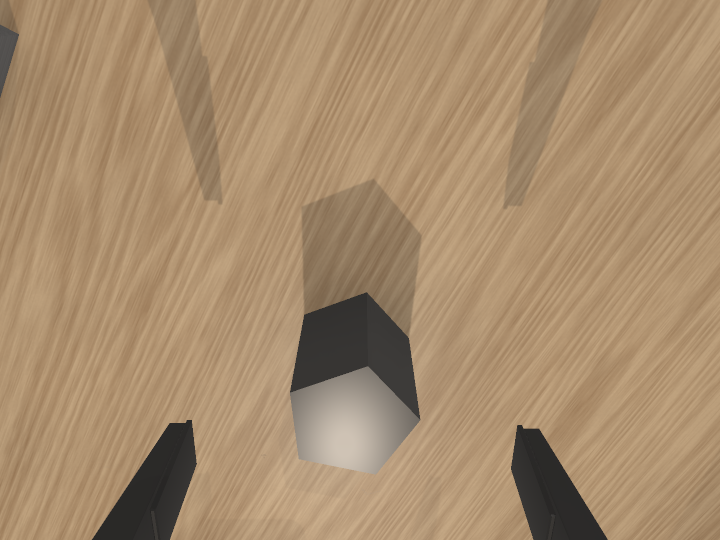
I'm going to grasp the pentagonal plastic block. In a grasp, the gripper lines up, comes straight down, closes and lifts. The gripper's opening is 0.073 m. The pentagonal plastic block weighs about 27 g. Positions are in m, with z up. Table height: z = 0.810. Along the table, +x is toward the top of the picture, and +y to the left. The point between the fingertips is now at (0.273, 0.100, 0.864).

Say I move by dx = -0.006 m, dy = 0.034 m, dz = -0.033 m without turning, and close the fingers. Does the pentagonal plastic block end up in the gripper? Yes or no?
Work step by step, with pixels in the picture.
Open fingertips: (106, 380) and (366, 384)
Their height above the table: 0.021 m
Way in: a finger hits the pentagonal plastic block at (367, 409).
Answer: No
